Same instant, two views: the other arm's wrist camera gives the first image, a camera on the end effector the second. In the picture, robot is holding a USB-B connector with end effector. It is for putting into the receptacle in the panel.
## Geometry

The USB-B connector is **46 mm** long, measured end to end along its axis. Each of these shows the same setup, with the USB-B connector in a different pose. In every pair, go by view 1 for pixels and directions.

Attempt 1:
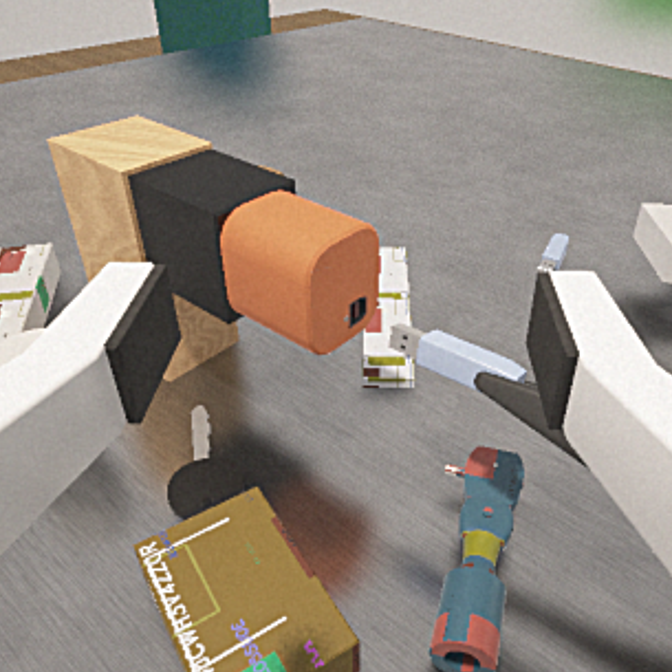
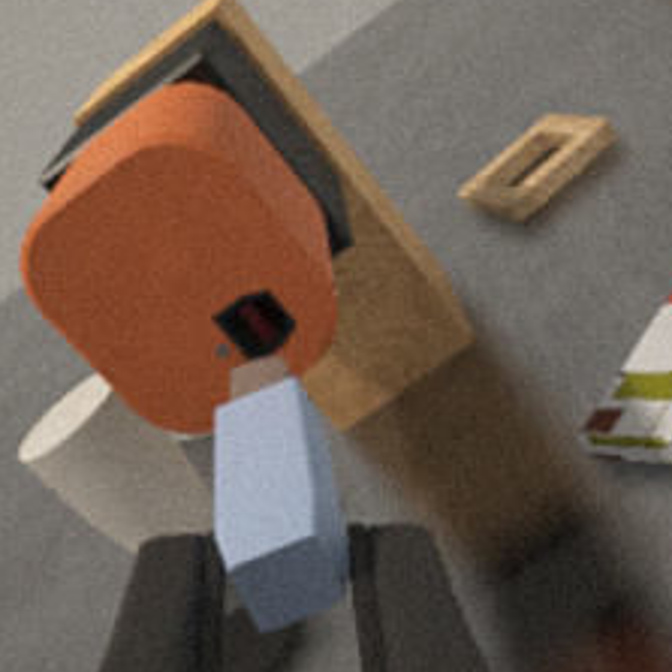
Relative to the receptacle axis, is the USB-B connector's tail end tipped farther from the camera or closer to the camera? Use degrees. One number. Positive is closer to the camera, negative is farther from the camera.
-3

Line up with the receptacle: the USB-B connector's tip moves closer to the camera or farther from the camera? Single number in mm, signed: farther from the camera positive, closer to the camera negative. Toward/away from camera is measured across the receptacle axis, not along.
-1.5

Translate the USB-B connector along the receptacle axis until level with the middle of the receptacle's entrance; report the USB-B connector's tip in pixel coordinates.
(358, 315)

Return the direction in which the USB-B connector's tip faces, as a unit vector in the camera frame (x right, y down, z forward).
[-0.83, -0.35, 0.44]

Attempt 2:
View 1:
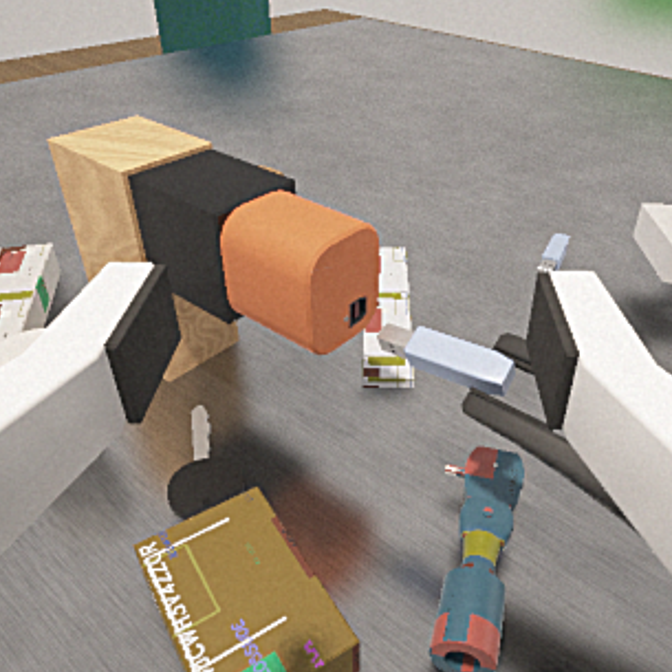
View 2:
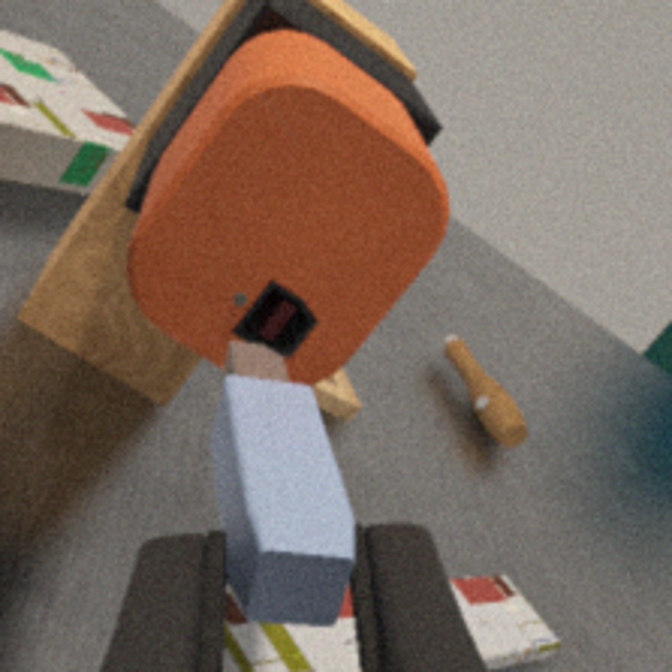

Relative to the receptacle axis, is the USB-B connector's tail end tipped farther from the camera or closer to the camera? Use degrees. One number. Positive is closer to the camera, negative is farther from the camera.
-2

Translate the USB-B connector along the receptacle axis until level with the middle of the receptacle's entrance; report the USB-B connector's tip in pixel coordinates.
(353, 320)

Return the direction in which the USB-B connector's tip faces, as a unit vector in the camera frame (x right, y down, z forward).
[-0.85, -0.29, 0.44]
